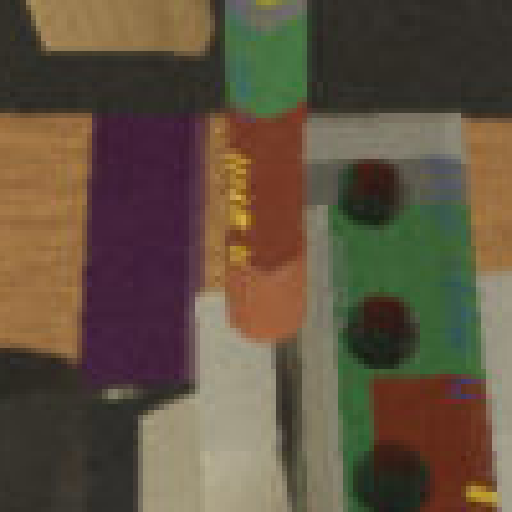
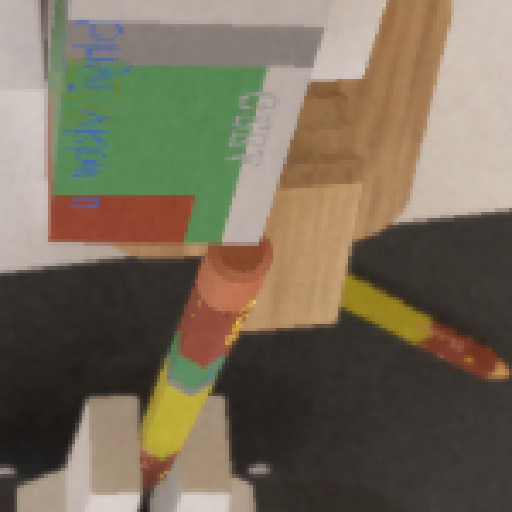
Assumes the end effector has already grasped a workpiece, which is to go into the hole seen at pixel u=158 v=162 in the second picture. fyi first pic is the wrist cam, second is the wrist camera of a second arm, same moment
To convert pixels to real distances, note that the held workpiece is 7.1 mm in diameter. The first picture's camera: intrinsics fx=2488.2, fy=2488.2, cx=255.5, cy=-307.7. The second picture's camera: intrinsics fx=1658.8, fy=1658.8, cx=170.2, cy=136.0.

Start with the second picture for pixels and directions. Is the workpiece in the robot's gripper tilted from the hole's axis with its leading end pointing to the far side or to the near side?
Near side

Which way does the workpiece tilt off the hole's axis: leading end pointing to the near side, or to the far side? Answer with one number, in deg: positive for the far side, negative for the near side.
-10

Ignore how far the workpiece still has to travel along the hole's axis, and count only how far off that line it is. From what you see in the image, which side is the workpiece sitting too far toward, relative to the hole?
The right

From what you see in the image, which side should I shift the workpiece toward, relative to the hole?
The left

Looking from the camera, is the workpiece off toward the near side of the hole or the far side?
Far side

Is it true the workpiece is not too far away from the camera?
No
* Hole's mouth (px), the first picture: (392, 480)
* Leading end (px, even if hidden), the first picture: (266, 312)
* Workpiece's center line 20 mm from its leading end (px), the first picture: (266, 185)
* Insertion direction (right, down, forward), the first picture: [-0.01, 0.56, 0.83]
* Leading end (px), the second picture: (241, 249)
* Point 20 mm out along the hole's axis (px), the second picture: (138, 270)
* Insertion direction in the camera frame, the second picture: [0.11, -0.55, -0.83]
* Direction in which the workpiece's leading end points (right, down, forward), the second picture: [0.10, -0.40, -0.91]
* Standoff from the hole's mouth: 27.7 mm
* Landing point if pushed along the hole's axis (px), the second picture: (284, 102)
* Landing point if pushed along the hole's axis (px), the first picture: (261, 414)

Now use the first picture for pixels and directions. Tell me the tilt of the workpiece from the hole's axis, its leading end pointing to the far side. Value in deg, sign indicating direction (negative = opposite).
-10

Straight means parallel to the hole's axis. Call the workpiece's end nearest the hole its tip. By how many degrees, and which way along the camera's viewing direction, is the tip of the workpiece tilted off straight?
10° toward the camera
